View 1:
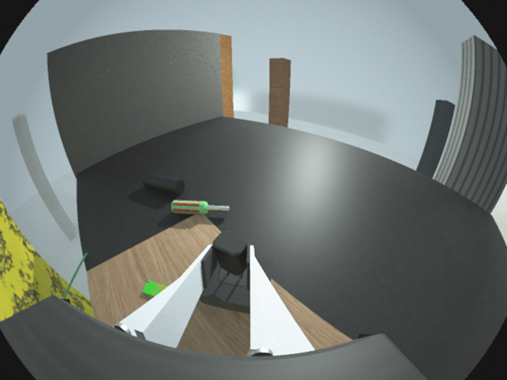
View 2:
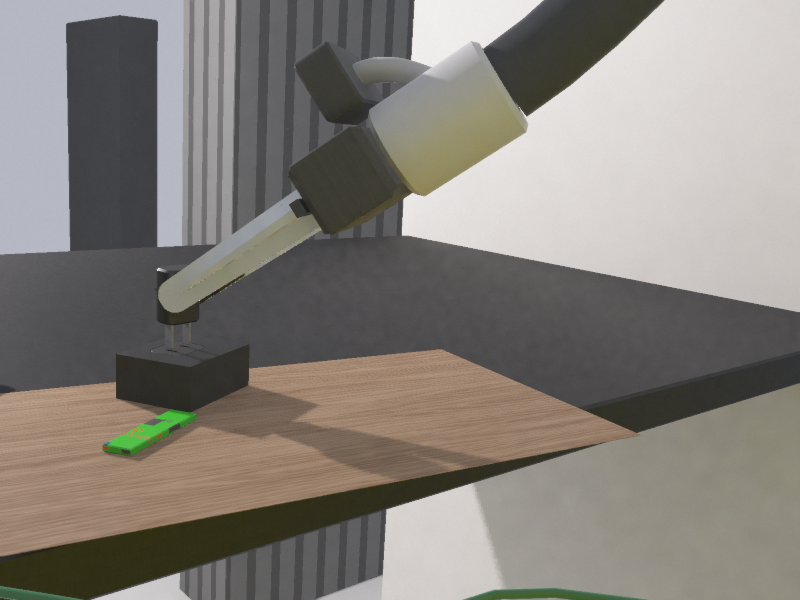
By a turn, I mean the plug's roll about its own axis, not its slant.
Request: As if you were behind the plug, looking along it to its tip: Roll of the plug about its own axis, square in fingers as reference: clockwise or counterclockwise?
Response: Clockwise

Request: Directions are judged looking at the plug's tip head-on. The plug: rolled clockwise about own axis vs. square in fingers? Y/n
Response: No

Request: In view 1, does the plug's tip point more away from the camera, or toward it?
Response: Away

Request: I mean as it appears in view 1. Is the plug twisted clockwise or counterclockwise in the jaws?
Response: Clockwise

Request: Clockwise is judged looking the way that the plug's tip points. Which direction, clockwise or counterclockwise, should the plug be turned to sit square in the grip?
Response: Counterclockwise
